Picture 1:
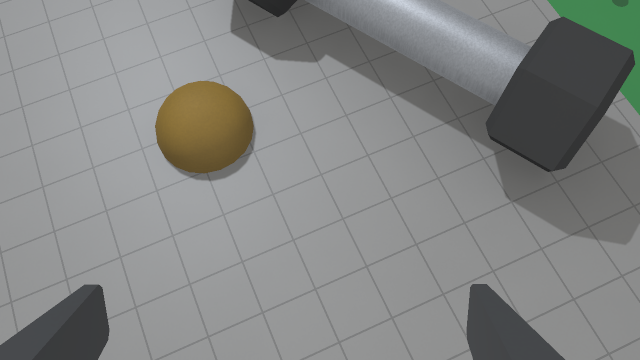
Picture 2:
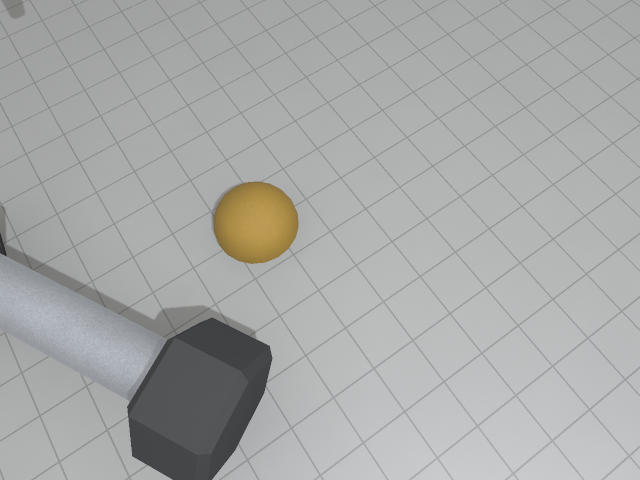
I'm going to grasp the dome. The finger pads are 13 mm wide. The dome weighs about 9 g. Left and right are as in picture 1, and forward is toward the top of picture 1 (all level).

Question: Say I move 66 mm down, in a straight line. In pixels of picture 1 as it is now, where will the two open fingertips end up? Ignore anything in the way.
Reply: [184, 355] and [422, 355]

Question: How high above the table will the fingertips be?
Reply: 17 mm

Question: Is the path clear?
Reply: Yes

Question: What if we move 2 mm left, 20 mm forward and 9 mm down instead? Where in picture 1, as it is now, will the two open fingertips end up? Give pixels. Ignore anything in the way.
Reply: [126, 232] and [443, 231]

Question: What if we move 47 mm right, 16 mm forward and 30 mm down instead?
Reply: [336, 270] and [619, 269]

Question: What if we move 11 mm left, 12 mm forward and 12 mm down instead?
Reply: [86, 270] and [402, 269]

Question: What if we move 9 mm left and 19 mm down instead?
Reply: [99, 327] and [412, 327]

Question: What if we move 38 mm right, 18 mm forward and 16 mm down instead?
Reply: [300, 245] and [607, 245]
